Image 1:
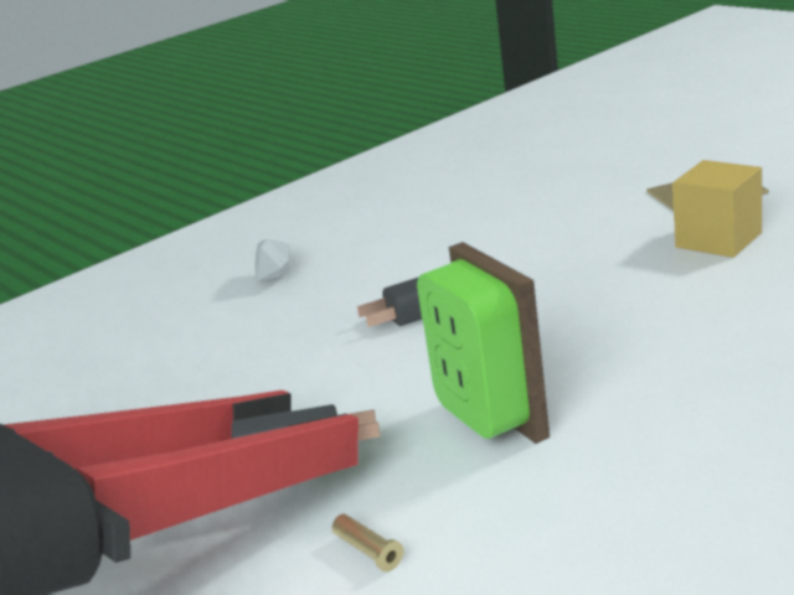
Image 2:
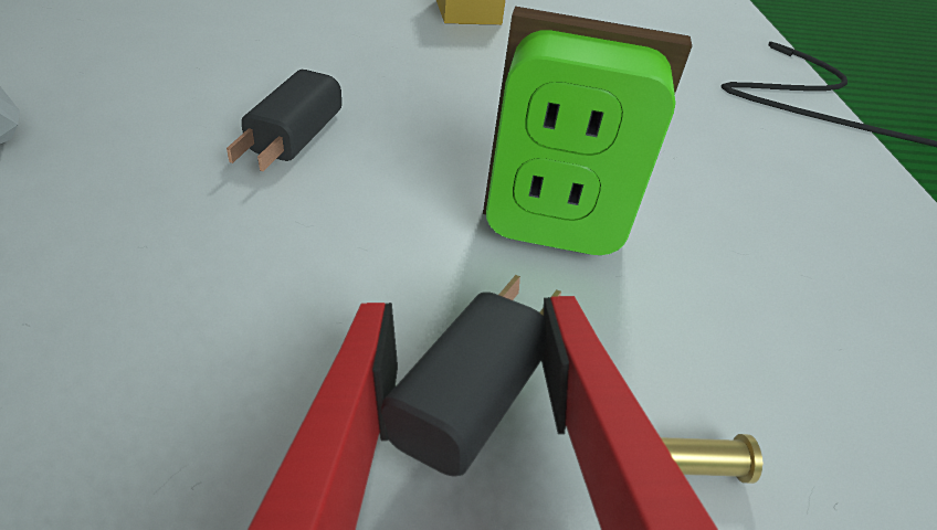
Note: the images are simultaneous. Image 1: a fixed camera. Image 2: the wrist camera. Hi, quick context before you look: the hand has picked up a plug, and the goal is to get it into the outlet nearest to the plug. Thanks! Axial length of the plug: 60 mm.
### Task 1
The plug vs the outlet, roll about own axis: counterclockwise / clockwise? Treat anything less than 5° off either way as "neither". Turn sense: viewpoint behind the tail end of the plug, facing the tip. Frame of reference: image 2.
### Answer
Counterclockwise
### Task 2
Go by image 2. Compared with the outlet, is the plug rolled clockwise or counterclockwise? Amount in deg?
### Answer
Counterclockwise, 7°
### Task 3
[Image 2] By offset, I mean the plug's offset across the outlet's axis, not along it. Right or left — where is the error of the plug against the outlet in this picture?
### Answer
Left
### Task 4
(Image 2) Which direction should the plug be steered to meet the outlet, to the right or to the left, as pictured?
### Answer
It should be steered to the right.
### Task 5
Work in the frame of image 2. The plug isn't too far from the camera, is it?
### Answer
Yes, it is.
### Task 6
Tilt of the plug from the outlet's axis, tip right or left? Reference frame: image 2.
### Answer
Right
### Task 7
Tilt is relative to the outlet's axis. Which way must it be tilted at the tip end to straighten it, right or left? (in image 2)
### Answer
left
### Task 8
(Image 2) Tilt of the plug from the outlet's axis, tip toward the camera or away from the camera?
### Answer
Away
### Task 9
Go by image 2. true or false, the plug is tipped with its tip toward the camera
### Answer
false
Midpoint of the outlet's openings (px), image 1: (452, 373)
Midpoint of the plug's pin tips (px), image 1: (377, 422)
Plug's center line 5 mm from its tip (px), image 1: (365, 424)
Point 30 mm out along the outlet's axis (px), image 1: (391, 398)
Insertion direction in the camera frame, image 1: [0.86, -0.33, 0.38]
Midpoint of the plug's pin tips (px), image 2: (537, 290)
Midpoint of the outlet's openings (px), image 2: (555, 190)
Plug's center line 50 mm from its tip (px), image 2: (444, 410)
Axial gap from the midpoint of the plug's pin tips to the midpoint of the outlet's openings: 37.7 mm
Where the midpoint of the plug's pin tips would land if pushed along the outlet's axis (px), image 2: (549, 211)
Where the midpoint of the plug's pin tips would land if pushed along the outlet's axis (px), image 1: (454, 389)
